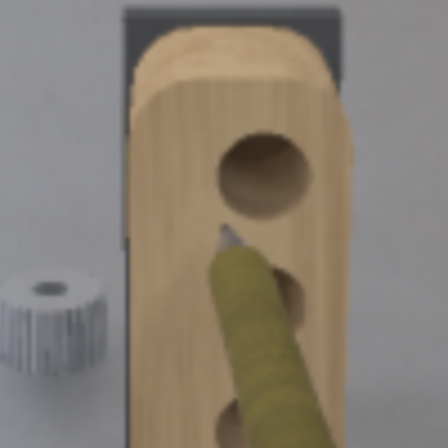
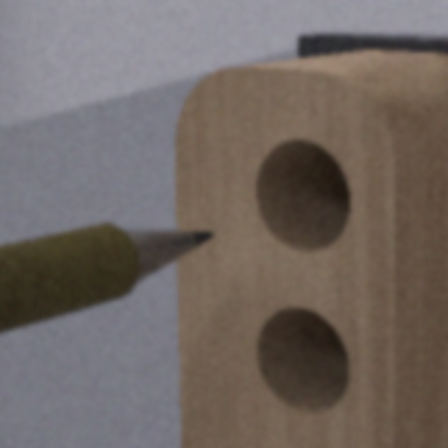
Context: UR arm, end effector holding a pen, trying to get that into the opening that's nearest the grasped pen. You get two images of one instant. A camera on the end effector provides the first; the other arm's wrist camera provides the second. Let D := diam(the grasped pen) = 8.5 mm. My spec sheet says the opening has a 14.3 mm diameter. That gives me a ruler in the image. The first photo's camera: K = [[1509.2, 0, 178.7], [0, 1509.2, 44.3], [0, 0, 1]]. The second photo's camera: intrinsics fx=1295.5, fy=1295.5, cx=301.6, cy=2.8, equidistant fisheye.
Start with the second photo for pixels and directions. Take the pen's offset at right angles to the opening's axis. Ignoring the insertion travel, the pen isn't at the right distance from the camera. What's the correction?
Bring it closer to the camera.
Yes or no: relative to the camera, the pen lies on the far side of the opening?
Yes
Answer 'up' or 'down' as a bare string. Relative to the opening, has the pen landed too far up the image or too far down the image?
down
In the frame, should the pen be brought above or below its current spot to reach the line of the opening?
Above
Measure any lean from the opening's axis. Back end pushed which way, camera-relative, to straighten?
Away from the camera.
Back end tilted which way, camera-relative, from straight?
Toward the camera.
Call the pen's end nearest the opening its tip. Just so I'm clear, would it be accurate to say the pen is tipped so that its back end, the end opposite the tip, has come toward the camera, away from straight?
Yes
